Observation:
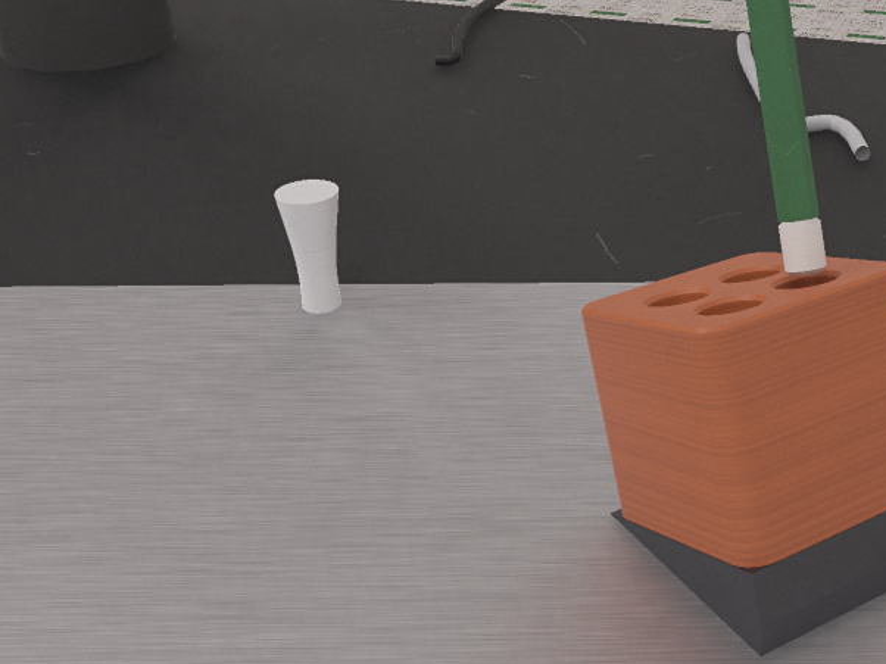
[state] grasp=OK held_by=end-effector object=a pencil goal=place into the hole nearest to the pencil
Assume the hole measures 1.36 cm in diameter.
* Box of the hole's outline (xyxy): [773, 271, 837, 288]
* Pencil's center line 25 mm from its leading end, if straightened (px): (786,156)
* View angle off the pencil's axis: 81°
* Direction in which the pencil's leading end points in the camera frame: [0.15, 0.98, 0.16]
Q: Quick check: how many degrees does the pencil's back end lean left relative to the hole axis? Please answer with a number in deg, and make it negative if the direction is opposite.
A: -1
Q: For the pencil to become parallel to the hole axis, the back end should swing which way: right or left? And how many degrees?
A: 1° left
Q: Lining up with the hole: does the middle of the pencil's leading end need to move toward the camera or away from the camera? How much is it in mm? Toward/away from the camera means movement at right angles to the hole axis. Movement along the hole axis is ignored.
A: 1.5 mm toward
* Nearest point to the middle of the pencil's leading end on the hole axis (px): (804,274)
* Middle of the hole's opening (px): (805,279)
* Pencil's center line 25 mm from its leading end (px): (789,155)
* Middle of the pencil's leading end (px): (806,272)
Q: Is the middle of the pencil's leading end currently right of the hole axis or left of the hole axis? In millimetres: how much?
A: 0.5 mm right
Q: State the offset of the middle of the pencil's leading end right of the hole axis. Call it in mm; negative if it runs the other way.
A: 0.5
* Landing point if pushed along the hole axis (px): (807,277)
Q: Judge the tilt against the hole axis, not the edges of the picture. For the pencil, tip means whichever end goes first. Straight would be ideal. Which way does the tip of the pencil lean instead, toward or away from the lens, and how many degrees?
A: Toward the lens, 2°
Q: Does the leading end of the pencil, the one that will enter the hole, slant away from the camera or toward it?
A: toward
